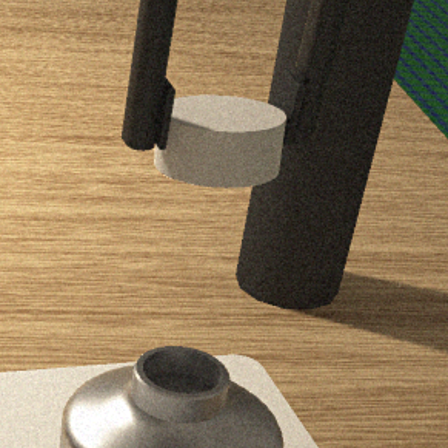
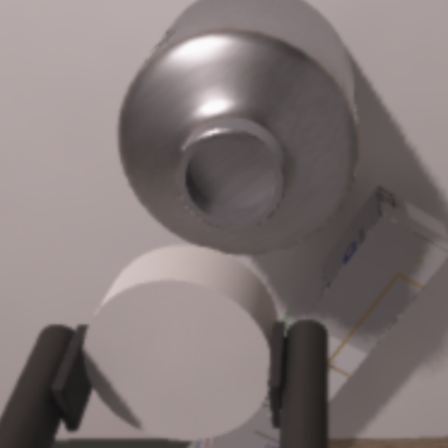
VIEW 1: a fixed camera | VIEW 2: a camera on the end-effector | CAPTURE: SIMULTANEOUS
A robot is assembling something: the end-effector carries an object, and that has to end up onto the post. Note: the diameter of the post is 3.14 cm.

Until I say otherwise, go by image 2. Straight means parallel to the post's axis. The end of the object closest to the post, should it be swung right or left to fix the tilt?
It should be swung left.
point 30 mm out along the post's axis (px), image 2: [217, 232]
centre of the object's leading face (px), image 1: [216, 167]
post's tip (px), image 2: [230, 182]
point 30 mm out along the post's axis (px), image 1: [195, 288]

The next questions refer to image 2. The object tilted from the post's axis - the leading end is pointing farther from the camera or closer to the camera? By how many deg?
5 degrees farther

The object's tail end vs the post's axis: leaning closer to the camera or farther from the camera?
closer
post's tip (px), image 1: [182, 370]
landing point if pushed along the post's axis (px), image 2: [230, 181]
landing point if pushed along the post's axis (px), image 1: [182, 370]
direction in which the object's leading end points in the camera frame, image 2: [0.03, -0.44, 0.90]

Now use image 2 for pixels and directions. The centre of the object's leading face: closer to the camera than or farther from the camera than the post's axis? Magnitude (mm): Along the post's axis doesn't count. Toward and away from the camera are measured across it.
0 mm

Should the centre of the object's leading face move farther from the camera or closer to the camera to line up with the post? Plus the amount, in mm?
0 mm
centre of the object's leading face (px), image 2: [193, 323]
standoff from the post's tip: 69 mm

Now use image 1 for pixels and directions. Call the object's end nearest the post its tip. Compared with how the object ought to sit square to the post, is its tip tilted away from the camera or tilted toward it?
Toward it

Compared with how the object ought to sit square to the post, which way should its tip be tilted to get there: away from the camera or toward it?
Away from the camera
